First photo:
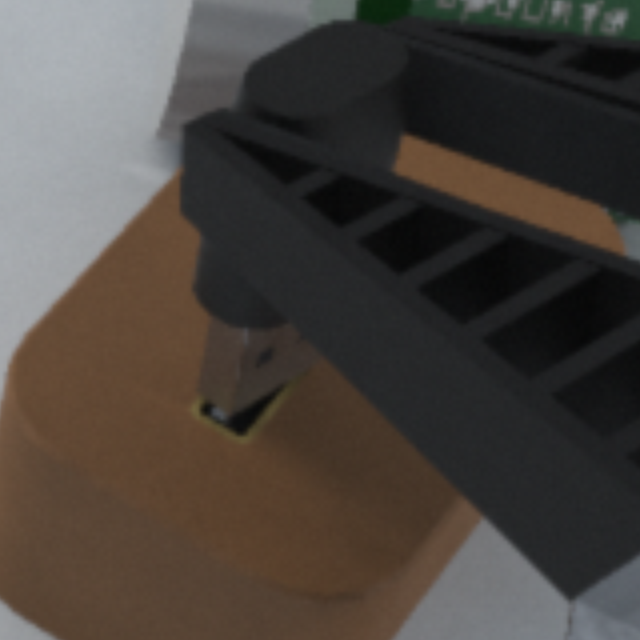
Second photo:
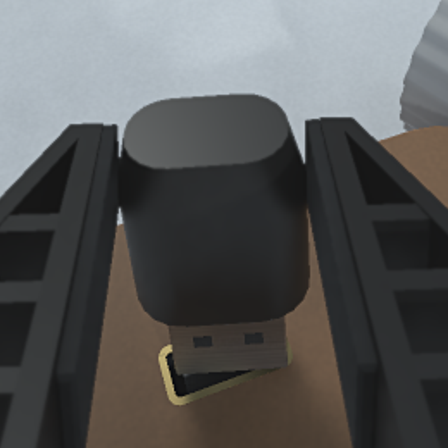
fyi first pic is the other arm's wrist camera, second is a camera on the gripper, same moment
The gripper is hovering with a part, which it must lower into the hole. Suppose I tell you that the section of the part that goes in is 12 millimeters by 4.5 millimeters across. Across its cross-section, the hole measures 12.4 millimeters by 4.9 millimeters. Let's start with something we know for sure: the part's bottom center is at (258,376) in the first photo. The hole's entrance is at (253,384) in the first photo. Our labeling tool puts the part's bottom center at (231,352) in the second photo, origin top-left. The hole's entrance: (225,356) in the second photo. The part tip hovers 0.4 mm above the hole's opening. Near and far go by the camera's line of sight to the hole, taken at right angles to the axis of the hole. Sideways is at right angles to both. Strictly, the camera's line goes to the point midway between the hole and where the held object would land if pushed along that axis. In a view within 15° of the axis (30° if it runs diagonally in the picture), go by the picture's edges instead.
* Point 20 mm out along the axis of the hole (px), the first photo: (311,227)
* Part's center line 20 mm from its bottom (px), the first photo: (296,202)
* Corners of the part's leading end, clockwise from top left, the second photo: (176,336), (285,329), (288,368), (175,376)
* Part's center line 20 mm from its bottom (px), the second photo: (217,229)
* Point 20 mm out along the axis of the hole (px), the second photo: (211,257)
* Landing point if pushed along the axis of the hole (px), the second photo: (231,354)
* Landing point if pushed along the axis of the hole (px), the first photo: (257,379)
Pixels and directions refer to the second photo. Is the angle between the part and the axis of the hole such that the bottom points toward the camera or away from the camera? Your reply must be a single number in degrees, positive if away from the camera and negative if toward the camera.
-7
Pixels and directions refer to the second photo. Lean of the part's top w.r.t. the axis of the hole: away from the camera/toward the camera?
Away
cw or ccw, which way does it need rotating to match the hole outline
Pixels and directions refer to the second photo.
ccw
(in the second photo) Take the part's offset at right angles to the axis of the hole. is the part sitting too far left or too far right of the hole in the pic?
too far right
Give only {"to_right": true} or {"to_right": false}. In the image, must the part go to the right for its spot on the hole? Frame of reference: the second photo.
{"to_right": false}
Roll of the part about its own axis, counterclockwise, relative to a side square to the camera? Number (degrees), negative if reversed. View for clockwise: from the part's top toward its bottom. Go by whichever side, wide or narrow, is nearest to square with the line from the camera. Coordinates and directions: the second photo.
-5
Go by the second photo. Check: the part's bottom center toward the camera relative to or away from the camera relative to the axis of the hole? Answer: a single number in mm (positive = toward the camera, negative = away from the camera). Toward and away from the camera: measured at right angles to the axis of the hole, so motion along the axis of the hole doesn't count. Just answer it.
-0.1
